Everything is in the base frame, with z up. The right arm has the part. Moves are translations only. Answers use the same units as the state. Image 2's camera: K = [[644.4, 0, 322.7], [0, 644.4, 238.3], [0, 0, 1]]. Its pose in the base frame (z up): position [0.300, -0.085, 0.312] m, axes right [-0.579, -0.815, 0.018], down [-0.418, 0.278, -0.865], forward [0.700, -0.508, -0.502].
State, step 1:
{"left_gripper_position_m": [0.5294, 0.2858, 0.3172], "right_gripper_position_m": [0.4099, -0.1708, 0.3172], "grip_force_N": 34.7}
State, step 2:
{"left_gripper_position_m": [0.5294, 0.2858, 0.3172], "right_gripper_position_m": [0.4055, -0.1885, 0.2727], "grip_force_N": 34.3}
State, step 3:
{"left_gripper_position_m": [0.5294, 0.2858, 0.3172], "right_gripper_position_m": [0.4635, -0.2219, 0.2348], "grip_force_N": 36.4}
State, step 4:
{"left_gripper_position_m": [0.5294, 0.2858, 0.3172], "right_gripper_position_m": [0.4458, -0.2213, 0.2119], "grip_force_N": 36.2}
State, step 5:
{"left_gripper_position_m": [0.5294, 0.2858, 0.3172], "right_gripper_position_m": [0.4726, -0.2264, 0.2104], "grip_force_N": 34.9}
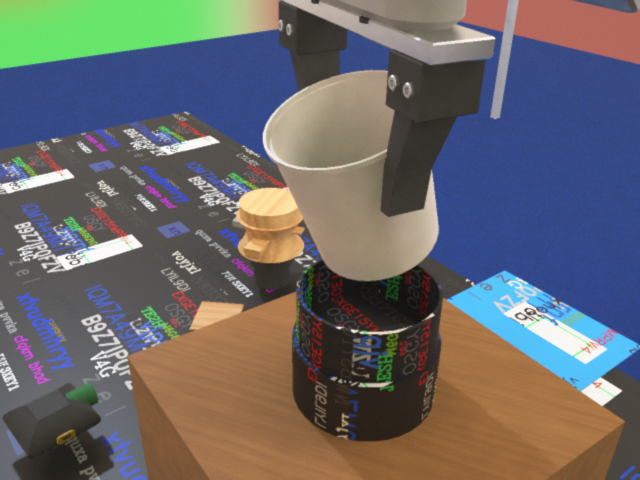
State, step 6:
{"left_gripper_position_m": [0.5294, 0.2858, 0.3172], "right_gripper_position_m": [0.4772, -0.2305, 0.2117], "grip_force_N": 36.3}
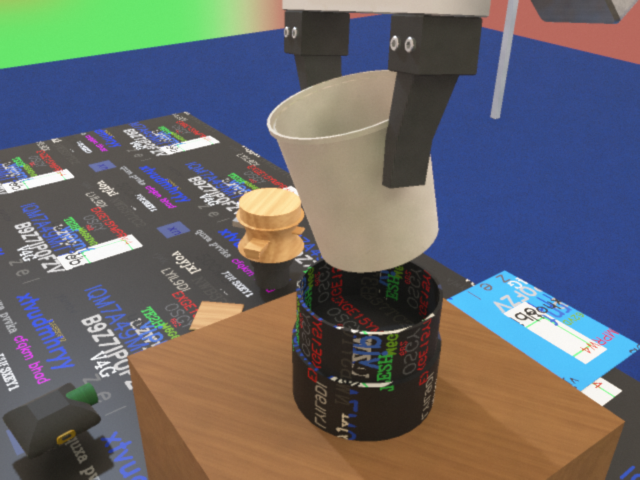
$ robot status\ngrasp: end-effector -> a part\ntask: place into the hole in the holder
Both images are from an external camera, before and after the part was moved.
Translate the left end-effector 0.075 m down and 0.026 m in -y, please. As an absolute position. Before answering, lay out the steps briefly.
Now at [0.5294, 0.2858, 0.3172]
Move by [0.0000, -0.0260, -0.0750]
x: 0.5294 + 0.0000 = 0.5294
y: 0.2858 - 0.0260 = 0.2598
z: 0.3172 - 0.0750 = 0.2422
=> [0.5294, 0.2598, 0.2422]
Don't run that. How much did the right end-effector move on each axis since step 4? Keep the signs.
[0.0314, -0.0092, -0.0002]
